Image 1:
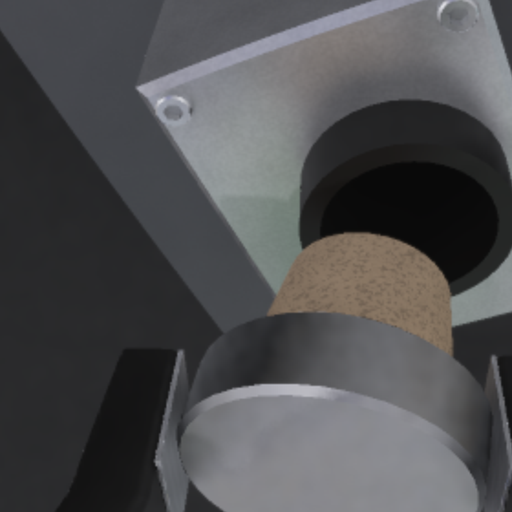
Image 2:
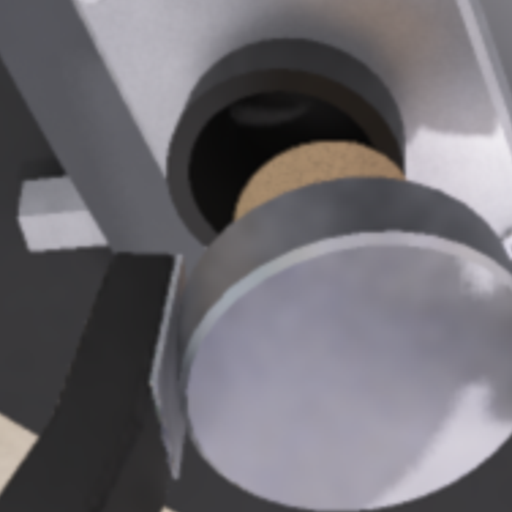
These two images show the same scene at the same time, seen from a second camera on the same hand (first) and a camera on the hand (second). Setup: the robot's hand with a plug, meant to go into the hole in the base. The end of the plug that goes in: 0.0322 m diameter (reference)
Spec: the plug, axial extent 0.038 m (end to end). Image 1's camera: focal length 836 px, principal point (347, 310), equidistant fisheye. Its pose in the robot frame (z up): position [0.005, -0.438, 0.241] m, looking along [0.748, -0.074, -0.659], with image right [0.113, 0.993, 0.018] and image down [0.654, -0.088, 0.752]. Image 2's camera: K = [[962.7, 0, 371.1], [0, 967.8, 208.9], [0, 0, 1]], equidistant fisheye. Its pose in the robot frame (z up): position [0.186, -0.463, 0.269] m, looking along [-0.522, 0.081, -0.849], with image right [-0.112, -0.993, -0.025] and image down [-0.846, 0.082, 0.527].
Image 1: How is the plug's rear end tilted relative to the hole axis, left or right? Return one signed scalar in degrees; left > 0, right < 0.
11
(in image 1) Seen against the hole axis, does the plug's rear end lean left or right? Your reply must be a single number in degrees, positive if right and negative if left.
-11
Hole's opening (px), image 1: (409, 231)
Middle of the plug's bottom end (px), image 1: (368, 293)
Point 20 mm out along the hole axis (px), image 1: (418, 315)
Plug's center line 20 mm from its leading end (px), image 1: (348, 387)
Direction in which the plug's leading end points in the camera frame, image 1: [0.18, -0.73, 0.66]
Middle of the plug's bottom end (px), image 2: (326, 223)
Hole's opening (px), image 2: (284, 180)
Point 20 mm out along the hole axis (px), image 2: (270, 248)
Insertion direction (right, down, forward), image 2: [0.03, -0.53, 0.85]
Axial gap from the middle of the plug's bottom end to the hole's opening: 1.43 cm
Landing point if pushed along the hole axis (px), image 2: (332, 176)
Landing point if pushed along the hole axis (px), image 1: (366, 235)
